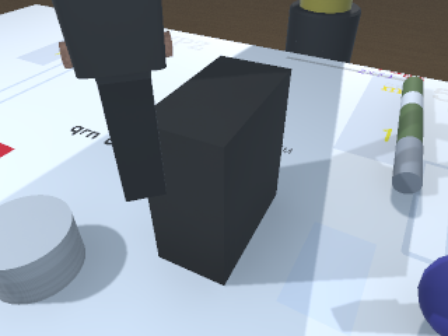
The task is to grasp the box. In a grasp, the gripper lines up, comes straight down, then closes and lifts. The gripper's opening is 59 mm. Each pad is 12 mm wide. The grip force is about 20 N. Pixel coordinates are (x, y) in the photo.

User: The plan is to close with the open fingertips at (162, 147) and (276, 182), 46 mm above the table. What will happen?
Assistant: It's held firmly, and lifts cleanly.
